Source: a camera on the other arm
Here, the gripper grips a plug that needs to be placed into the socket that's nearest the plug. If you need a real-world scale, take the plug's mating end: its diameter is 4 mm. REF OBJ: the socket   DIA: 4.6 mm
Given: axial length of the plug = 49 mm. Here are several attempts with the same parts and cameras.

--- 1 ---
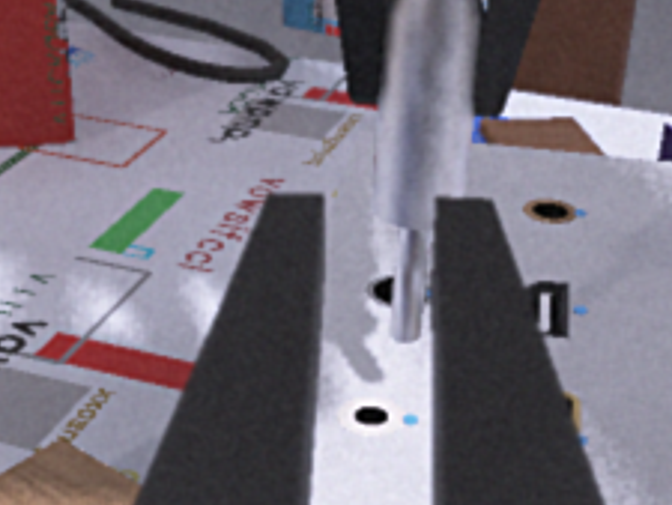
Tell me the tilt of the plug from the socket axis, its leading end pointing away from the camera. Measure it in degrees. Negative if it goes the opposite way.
+0.1

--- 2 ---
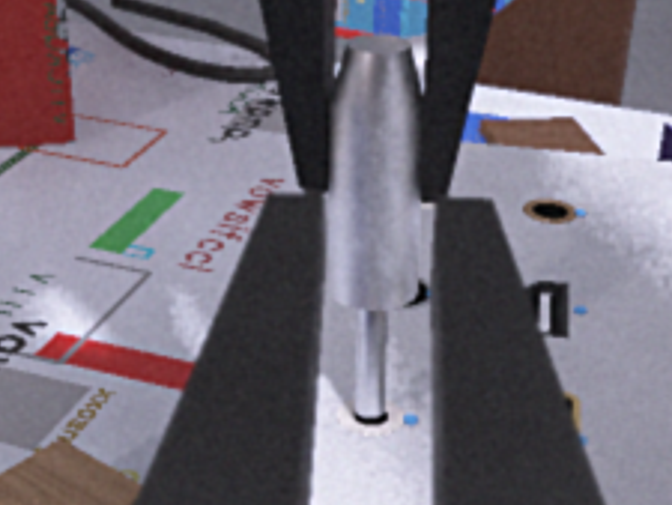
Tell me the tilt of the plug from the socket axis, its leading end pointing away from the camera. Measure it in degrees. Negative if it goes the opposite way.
-1.7

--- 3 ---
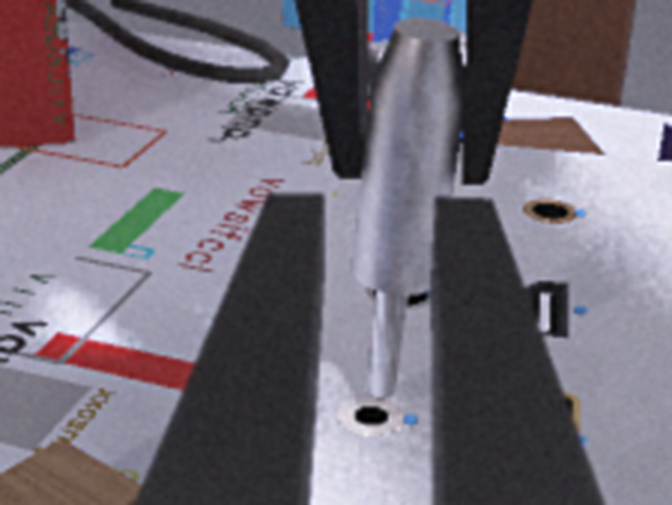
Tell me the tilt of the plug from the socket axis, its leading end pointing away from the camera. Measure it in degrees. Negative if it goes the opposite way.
+0.7

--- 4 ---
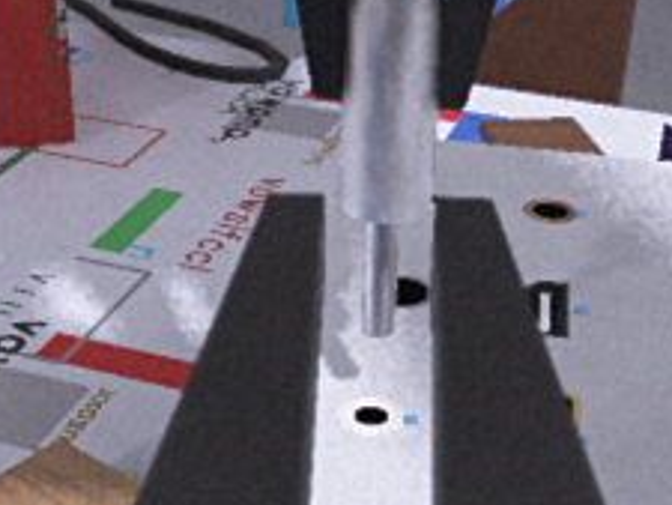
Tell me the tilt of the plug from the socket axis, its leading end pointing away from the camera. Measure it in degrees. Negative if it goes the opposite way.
0.0

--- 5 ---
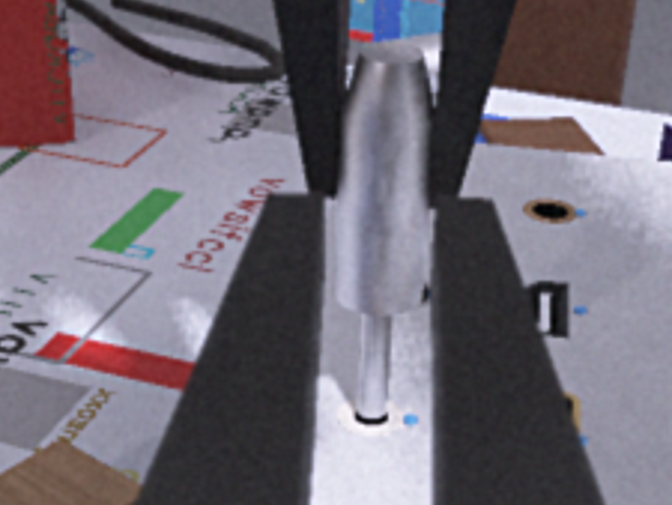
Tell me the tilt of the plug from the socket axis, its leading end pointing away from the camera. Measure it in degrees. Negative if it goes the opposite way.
0.0

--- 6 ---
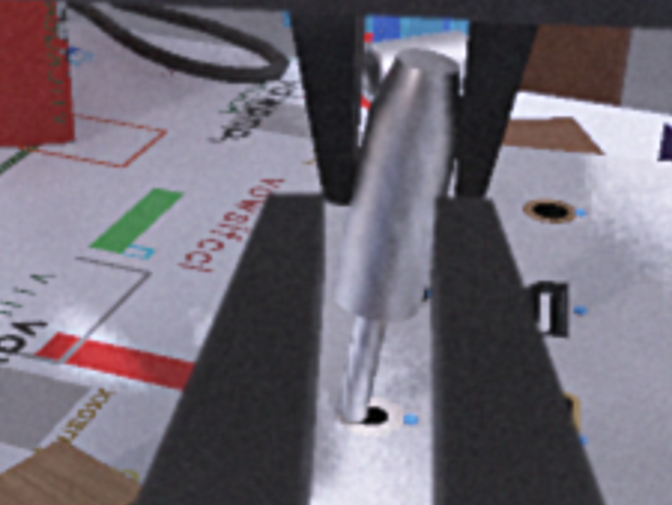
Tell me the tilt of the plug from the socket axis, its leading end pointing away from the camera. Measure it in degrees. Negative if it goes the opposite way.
+0.4

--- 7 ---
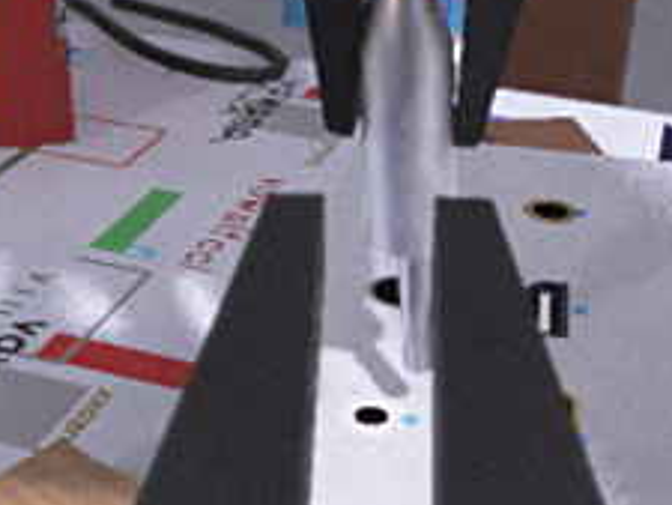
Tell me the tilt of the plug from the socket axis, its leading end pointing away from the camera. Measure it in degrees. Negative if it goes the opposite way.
-3.3

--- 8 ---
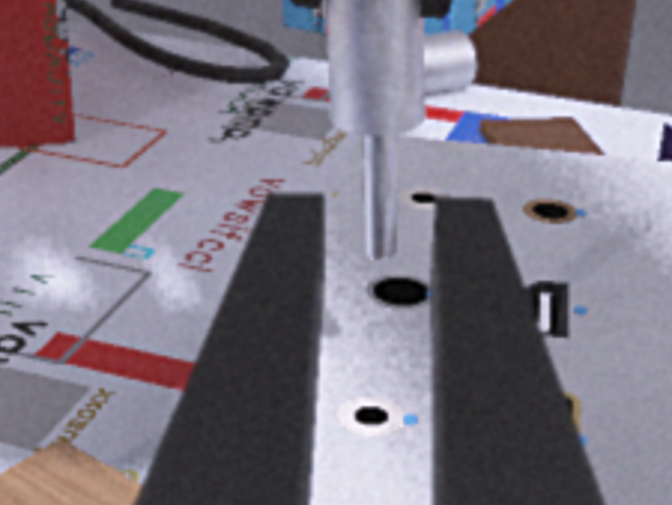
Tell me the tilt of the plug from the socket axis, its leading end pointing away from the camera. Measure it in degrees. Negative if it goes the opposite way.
-0.3
